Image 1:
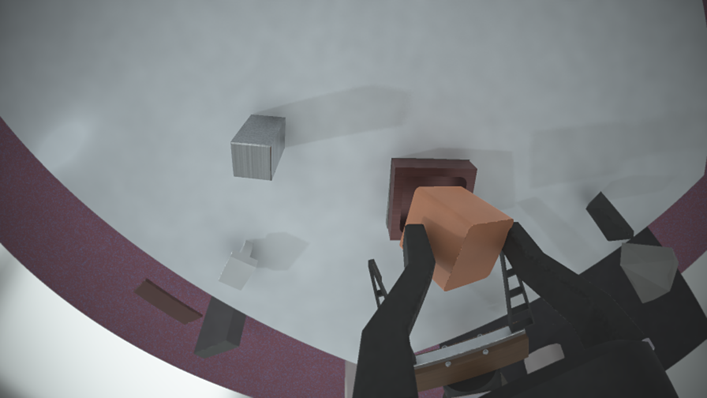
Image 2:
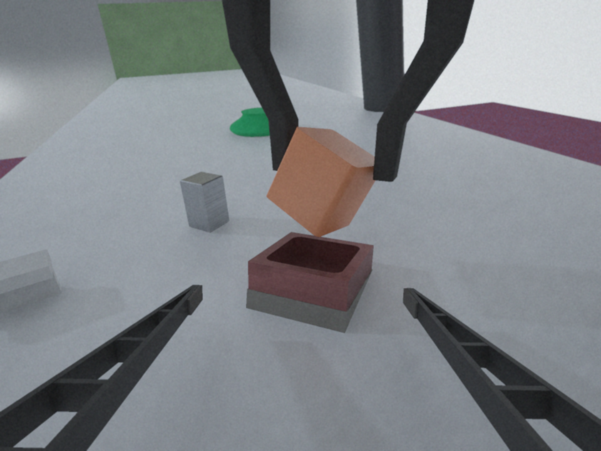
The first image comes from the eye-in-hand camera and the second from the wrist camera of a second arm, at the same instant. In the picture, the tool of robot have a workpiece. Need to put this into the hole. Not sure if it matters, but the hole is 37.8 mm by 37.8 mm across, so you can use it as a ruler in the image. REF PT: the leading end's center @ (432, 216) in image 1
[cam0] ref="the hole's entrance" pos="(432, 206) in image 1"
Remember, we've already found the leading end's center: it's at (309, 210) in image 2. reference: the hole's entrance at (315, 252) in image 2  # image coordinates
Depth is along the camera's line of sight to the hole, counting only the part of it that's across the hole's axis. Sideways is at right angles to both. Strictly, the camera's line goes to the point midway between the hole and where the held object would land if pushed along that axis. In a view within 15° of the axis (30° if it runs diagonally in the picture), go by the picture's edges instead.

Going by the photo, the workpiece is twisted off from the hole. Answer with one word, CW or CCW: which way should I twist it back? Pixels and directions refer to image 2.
CCW
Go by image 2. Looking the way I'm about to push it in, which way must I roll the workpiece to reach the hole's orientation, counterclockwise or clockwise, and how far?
Counterclockwise, 11°.
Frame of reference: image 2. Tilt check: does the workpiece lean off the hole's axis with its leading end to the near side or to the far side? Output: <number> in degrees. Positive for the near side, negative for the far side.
-11
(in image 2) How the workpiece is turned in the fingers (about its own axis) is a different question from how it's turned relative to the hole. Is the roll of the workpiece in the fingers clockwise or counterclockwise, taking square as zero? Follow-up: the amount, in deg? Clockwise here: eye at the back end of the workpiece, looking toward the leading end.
12 deg clockwise
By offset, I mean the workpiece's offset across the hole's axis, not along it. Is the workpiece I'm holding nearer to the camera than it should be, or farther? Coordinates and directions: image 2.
It's farther than it should be.
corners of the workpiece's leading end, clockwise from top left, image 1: (415, 186), (463, 186), (445, 240), (398, 248)
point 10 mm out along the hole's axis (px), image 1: (437, 214)
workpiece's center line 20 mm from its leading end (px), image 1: (457, 236)
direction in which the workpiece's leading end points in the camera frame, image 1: [-0.43, -0.44, 0.79]
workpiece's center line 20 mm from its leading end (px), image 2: (327, 176)
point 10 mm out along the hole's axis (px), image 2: (315, 233)
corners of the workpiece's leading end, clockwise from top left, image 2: (263, 195), (302, 188), (351, 224), (317, 238)
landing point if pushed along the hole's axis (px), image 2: (308, 247)
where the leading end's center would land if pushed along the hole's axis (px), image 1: (424, 199)
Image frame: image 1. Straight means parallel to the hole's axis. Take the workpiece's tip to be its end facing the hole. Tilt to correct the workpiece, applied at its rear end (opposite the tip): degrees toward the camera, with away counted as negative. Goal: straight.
14°
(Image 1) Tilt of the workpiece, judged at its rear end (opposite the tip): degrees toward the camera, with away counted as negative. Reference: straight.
-14°
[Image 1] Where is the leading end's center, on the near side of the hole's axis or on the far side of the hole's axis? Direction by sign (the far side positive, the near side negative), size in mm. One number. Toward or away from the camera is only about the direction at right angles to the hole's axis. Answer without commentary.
-6.9
